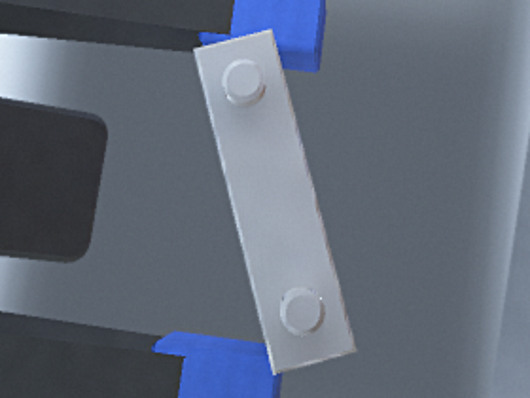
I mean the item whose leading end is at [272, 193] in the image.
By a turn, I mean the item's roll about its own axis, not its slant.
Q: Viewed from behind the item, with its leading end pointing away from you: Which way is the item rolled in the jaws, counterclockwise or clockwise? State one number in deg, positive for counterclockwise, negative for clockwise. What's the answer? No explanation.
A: -22
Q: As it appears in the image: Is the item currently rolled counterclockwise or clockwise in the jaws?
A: counterclockwise
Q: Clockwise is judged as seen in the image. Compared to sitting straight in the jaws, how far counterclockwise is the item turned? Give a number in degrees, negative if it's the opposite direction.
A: +22
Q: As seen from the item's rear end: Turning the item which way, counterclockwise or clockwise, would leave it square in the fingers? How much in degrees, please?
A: counterclockwise, 22°
